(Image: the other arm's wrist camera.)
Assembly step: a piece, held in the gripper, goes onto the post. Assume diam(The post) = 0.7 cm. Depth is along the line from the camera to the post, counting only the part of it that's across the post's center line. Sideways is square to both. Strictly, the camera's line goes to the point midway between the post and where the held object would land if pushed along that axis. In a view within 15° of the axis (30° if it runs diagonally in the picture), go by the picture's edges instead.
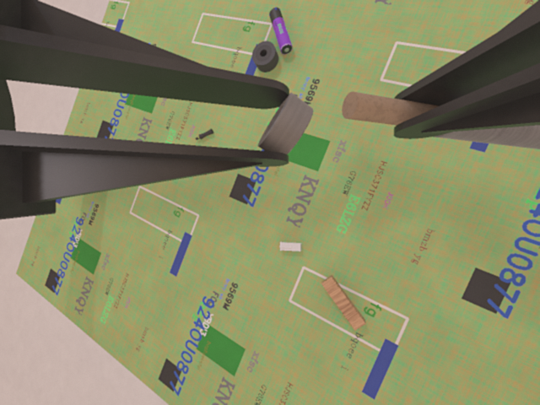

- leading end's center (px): (295, 135)
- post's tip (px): (349, 105)
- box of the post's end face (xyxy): [341, 91, 357, 118]
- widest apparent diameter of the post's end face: 28 px
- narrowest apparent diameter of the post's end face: 14 px
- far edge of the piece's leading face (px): (289, 134)
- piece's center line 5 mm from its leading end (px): (281, 125)
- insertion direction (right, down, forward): [0.95, 0.00, 0.30]
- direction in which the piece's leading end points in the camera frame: [0.84, 0.49, 0.25]
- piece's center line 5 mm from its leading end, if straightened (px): (279, 133)
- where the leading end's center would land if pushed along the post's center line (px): (326, 138)

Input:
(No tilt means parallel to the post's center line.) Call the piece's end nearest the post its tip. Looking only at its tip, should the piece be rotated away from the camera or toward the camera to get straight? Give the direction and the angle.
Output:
Away from the camera, 12°

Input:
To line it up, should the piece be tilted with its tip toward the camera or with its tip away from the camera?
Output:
Tilt it 12° with its tip away from the camera.

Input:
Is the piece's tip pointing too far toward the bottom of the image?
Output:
Yes

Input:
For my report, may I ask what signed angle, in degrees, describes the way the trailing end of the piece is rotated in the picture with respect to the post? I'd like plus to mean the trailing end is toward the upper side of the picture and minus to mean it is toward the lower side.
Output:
+27°

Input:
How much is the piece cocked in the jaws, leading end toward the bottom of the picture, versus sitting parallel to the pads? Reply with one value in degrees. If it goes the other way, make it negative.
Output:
29

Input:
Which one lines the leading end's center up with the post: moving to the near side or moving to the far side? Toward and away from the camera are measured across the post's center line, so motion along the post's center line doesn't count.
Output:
near side

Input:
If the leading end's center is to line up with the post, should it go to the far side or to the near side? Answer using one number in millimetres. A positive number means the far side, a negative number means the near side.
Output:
-9
